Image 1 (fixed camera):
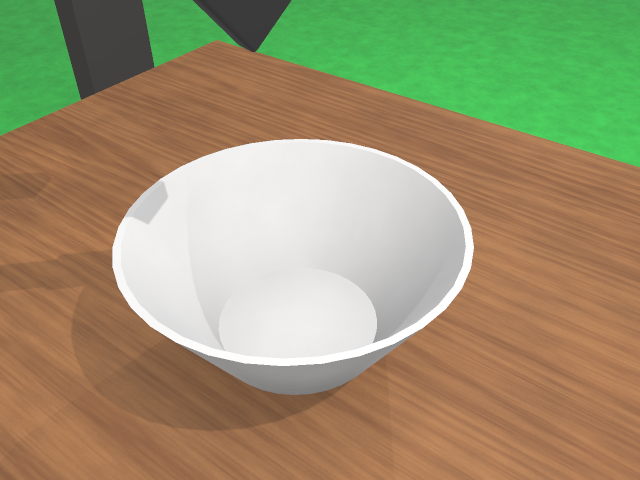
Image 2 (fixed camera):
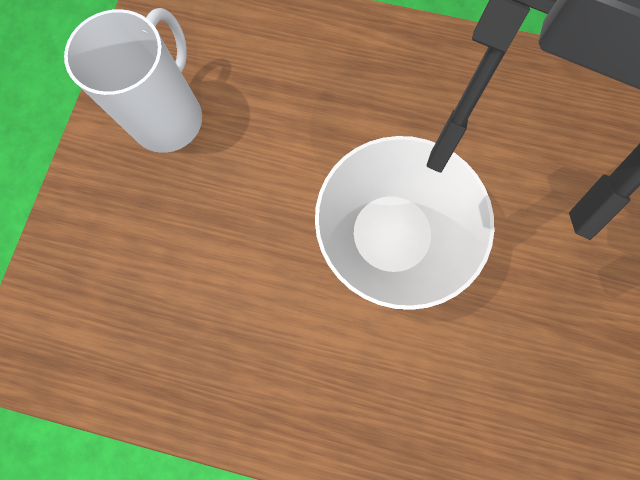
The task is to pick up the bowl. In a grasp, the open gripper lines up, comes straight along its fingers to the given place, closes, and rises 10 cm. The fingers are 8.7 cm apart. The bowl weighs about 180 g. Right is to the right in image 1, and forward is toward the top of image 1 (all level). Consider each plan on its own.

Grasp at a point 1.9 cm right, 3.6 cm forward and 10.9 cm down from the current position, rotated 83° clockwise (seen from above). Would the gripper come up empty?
Yes.

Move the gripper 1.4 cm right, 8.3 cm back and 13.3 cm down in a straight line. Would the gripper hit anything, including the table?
Yes

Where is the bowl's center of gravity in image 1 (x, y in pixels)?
[296, 285]
